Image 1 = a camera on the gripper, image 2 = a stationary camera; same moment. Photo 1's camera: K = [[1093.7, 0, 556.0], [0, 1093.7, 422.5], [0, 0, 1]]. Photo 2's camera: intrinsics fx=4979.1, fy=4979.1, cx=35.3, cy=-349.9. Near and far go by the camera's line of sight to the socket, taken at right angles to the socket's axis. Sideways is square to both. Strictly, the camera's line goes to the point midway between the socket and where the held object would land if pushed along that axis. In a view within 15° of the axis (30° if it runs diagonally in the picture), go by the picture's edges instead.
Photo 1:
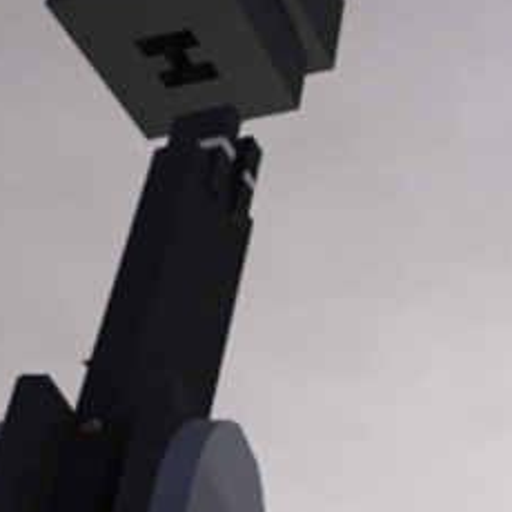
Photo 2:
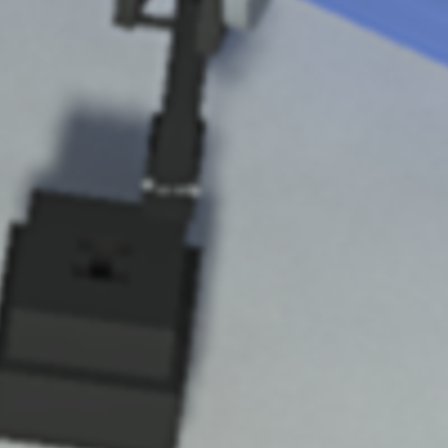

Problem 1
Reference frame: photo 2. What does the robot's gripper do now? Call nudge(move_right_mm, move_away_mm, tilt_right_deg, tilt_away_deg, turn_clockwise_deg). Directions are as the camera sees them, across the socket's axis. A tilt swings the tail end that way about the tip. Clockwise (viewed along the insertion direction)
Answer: nudge(-6.1, 0.6, 0, -2, 1)
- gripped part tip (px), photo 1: (220, 132)
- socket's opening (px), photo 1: (178, 59)
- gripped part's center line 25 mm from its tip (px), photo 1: (162, 352)
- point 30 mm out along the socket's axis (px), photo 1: (110, 304)
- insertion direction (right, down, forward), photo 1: [0.00, -0.85, 0.53]
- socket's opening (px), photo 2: (102, 258)
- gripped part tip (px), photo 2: (168, 200)
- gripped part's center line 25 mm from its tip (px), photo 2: (191, 29)
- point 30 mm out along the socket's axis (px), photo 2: (126, 63)
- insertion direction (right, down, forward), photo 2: [-0.07, 0.74, 0.66]
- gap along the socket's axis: 11.0 mm
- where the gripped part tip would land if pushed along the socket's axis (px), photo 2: (158, 270)
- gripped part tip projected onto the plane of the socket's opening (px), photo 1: (239, 51)

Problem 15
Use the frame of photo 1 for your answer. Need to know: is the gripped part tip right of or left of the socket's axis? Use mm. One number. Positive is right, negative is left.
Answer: 5.1

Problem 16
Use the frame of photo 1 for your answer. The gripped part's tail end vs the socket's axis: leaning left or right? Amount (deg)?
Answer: left, 1.1°
